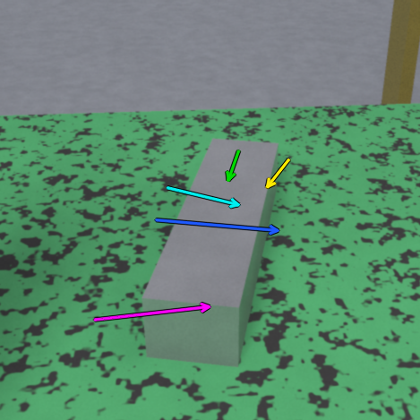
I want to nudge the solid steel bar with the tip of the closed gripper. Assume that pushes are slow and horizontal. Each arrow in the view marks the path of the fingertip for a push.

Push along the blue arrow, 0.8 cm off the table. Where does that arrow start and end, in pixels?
From [156, 219] to [277, 230]

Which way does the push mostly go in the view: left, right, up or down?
right

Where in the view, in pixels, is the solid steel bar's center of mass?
[223, 232]

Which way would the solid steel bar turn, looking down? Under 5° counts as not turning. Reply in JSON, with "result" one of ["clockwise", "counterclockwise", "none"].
{"result": "clockwise"}
